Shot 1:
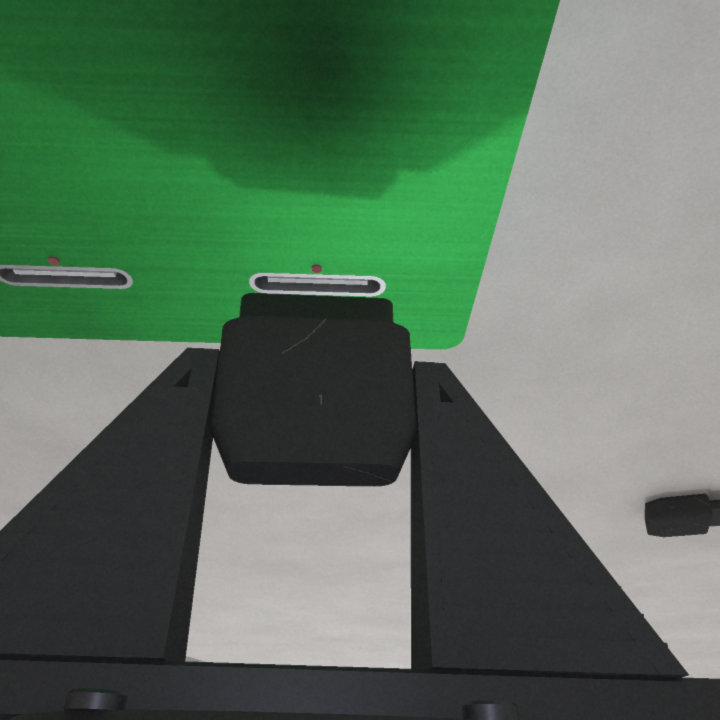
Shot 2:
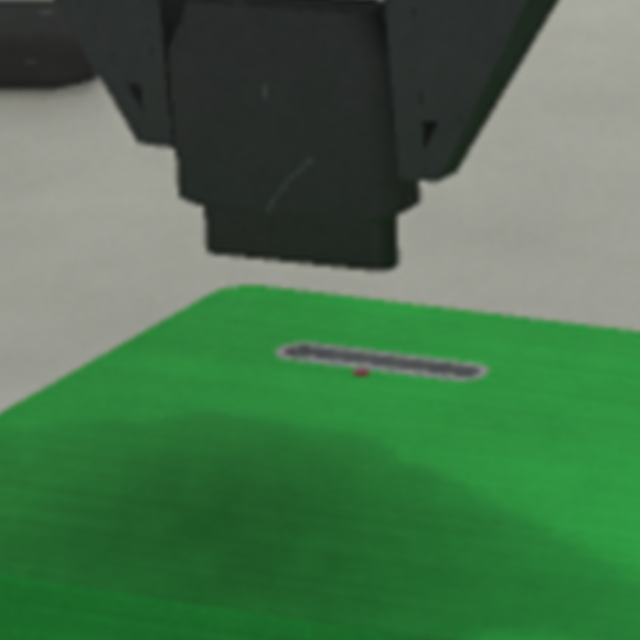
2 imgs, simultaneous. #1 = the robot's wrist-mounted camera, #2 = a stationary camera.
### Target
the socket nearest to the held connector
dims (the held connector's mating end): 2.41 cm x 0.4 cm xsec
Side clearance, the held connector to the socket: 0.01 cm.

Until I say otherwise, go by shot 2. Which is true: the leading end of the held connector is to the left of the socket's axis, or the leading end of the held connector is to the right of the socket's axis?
Left
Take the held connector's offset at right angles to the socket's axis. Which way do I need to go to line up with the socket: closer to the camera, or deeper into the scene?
Deeper into the scene.
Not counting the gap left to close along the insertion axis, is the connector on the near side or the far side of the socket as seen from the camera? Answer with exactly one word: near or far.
near
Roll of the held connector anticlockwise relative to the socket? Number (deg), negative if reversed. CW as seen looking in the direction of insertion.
-3
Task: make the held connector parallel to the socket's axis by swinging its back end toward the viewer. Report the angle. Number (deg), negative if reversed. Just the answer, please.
0
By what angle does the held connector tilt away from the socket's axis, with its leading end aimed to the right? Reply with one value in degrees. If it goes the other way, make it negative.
2
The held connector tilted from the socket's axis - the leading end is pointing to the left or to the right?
Right
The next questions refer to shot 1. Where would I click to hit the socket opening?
x=317, y=284
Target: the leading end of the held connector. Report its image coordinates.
x=317, y=302
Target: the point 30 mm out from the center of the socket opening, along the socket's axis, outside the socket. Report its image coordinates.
x=308, y=424
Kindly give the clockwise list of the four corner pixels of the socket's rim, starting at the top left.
x=254, y=275, x=380, y=279, x=379, y=293, x=256, y=289
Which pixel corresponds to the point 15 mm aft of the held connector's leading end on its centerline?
x=315, y=383
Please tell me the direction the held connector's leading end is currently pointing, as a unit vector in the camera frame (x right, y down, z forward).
[-0.02, -0.84, 0.54]
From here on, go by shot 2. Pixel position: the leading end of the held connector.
x=302, y=259
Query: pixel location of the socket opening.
x=381, y=361
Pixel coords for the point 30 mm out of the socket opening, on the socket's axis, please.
x=377, y=107
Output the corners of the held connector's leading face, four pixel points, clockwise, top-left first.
x=200, y=254, x=220, y=244, x=404, y=263, x=386, y=274
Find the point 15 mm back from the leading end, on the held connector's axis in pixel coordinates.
x=294, y=127
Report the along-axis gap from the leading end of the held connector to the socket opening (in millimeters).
16.6
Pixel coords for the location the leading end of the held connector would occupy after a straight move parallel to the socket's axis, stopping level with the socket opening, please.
x=304, y=403
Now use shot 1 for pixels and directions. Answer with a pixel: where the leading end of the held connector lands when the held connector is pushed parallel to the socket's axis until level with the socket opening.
x=322, y=225
